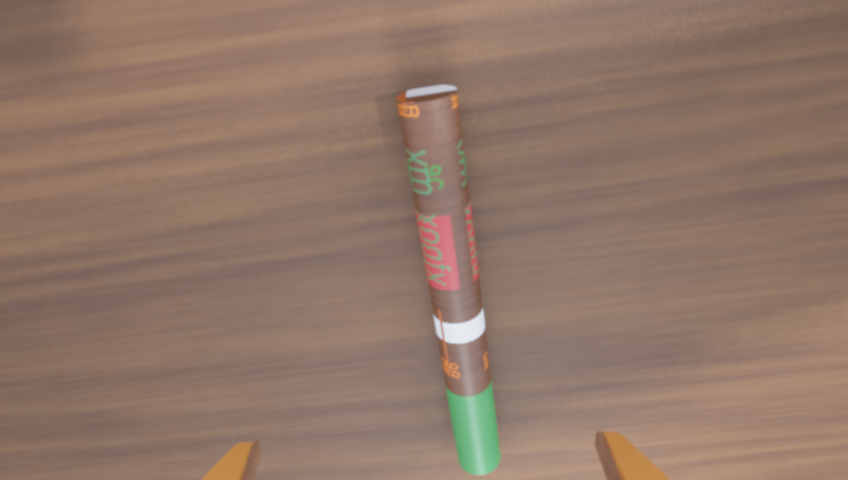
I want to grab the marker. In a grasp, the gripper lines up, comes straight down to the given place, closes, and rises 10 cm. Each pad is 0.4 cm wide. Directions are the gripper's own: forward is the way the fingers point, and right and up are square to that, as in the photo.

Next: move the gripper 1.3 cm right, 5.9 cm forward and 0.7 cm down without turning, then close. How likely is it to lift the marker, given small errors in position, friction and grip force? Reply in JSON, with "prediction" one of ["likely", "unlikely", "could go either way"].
{"prediction": "likely"}
